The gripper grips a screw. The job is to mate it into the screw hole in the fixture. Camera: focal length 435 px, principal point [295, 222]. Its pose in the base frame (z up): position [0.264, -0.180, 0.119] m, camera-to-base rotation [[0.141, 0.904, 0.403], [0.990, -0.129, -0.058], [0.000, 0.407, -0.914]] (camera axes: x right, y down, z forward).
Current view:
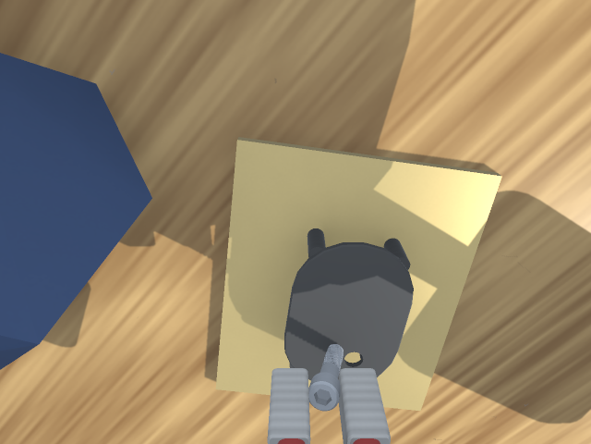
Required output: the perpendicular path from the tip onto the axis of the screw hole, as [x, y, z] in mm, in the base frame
[4.6, 5.0, 0.0]

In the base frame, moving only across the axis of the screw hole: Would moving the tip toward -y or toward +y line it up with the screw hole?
+y

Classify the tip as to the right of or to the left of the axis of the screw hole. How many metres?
left, 0.0049 m

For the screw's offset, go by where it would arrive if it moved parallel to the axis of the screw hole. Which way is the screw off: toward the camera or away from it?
Toward the camera, 4.7 mm.

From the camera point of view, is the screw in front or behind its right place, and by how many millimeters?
In front, 4.7 mm

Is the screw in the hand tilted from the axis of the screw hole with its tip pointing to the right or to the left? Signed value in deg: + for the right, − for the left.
10

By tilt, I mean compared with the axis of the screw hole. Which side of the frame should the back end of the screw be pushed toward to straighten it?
Right

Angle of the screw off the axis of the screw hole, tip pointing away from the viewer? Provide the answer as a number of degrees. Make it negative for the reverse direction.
16

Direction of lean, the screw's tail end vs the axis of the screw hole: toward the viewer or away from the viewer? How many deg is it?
toward, 16°

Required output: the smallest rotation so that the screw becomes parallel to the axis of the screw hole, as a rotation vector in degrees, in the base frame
[-10, 16, 0]

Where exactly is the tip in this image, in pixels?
[335, 351]

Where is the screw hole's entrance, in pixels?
[353, 359]

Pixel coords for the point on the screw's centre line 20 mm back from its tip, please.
[325, 387]

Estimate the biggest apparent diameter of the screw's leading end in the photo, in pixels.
17 px

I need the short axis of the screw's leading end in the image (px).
15 px

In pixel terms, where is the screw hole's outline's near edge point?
[352, 352]

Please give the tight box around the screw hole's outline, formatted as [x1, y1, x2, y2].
[344, 352, 363, 367]

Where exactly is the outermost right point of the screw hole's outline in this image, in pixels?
[363, 358]

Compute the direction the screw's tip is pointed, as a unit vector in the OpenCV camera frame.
[0.21, -0.16, 0.96]

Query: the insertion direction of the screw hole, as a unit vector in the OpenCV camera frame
[0.00, -0.41, 0.91]

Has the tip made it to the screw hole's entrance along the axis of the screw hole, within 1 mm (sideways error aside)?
yes

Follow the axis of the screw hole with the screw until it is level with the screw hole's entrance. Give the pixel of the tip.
[335, 349]
